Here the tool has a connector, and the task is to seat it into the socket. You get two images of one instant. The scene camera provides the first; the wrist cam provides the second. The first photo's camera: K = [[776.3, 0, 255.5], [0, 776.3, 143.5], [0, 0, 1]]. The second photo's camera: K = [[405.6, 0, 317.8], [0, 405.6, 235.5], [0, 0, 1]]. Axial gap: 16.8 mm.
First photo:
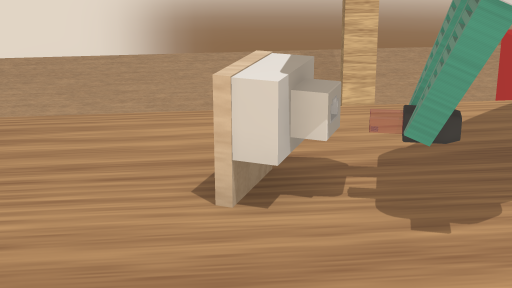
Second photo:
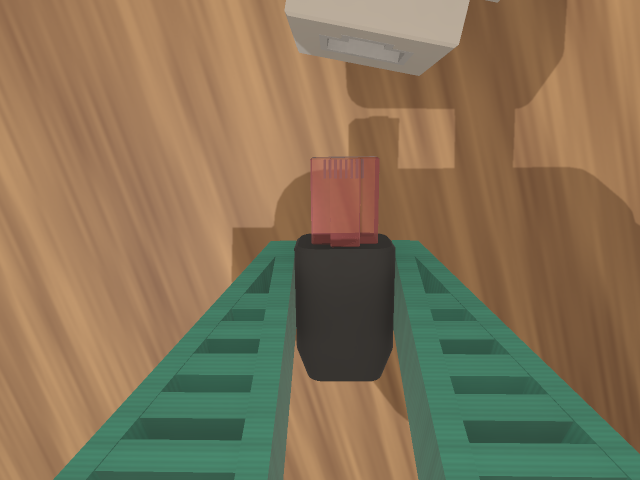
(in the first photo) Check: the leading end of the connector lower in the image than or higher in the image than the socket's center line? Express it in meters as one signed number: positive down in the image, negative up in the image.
0.0034
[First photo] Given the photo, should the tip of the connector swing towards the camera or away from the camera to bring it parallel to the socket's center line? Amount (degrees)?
11 deg away
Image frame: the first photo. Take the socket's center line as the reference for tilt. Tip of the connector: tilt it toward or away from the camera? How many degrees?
Away, 11°
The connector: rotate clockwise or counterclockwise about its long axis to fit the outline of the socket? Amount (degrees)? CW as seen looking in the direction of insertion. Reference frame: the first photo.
0 deg
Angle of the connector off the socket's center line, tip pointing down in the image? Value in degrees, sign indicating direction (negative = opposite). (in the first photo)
3
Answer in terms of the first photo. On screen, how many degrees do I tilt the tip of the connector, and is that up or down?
3°, up
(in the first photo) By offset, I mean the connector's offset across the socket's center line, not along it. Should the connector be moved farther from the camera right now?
No
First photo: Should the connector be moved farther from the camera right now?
No
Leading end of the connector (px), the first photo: [369, 121]
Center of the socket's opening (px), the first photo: [334, 110]
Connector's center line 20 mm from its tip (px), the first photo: [414, 123]
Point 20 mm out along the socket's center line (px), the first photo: [376, 114]
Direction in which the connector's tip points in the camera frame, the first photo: [-0.99, -0.05, 0.16]
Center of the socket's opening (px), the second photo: [364, 50]
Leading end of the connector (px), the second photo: [344, 156]
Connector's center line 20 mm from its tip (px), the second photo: [344, 266]
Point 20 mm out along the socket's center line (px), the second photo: [339, 176]
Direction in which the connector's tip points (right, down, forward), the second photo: [-0.01, -0.98, -0.21]
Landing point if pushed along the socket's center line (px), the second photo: [364, 56]
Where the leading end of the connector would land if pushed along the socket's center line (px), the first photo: [334, 118]
